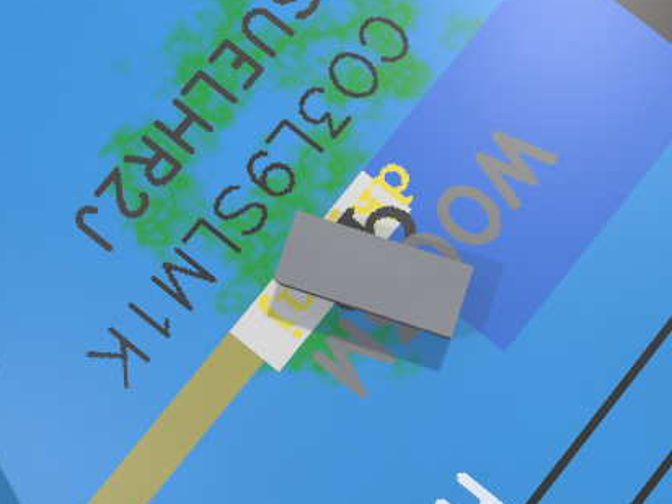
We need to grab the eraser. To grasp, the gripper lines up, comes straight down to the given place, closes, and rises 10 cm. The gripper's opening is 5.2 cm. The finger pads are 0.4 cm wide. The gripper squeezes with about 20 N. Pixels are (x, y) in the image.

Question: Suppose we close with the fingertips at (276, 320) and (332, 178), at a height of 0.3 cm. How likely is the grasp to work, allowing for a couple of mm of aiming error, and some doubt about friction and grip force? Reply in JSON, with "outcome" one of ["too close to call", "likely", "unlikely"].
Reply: {"outcome": "likely"}
